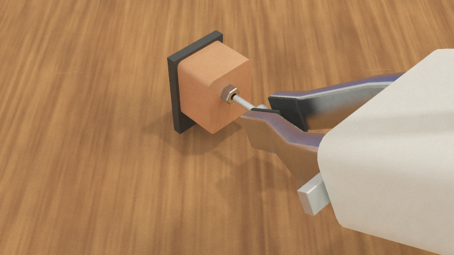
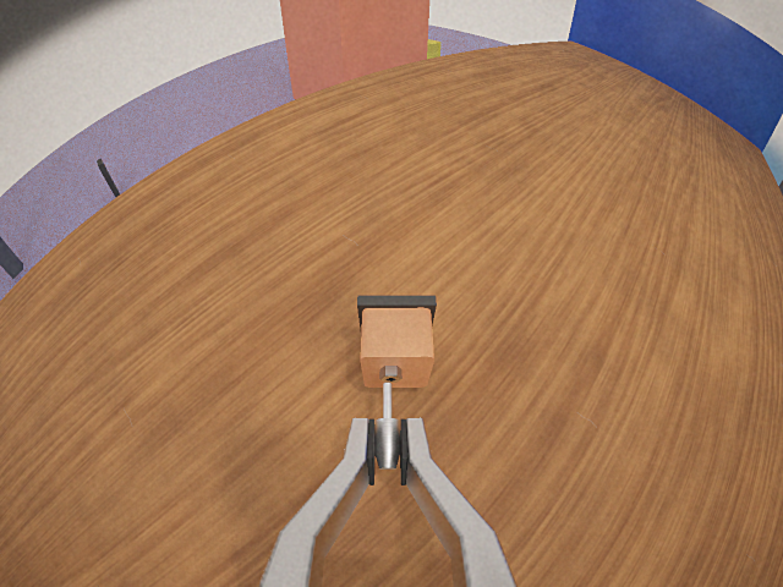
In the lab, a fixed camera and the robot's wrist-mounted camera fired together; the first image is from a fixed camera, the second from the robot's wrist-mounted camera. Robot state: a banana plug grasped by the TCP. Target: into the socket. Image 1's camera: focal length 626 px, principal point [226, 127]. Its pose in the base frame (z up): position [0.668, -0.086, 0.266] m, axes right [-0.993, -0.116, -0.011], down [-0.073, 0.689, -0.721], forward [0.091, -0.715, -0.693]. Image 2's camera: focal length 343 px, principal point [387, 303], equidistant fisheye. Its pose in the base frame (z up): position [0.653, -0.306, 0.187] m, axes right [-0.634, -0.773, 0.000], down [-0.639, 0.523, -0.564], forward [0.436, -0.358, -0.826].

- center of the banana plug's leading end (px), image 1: [234, 97]
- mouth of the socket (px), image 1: [233, 96]
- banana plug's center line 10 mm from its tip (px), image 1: [247, 106]
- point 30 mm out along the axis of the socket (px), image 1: [273, 123]
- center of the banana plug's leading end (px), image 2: [387, 383]
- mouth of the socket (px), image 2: [390, 379]
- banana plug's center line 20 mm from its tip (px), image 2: [387, 425]
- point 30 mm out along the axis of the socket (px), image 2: [391, 443]
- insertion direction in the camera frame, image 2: [0.00, -0.83, 0.56]
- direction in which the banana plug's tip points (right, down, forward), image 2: [0.00, -0.83, 0.56]
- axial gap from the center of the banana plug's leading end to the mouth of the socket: 2.4 mm
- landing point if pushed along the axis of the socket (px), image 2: [387, 378]
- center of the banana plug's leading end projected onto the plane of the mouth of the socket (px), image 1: [231, 95]

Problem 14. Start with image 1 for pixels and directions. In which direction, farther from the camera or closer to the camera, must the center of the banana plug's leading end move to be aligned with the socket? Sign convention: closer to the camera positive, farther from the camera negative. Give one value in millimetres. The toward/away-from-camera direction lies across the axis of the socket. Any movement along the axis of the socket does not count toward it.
-2.4

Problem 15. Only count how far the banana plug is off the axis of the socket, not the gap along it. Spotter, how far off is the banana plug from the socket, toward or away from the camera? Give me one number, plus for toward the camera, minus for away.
+2.4 mm

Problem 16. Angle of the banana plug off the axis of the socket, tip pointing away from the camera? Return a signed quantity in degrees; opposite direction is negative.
0

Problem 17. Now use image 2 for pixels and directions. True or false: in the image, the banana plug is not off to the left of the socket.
False

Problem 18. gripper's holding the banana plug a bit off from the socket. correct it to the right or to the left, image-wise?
to the right
